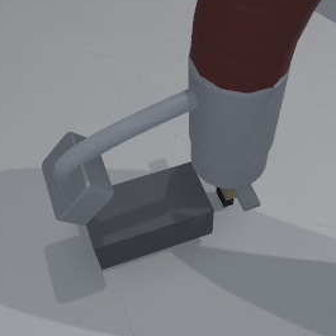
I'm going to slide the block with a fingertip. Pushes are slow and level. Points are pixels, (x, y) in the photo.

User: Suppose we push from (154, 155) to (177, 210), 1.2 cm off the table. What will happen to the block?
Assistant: It slides, and turns clockwise by about 35° (seen from above).
